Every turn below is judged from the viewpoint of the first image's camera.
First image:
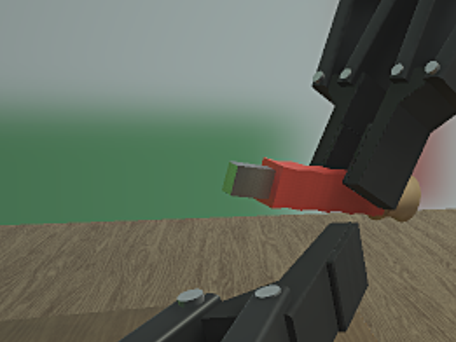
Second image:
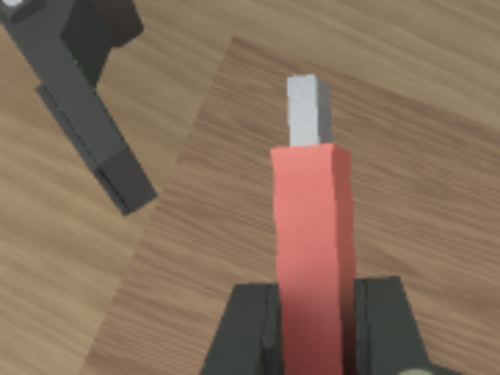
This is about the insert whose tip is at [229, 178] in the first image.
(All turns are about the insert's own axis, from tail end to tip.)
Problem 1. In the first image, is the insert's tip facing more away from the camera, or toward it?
Toward
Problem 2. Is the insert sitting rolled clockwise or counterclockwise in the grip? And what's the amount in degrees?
14° clockwise
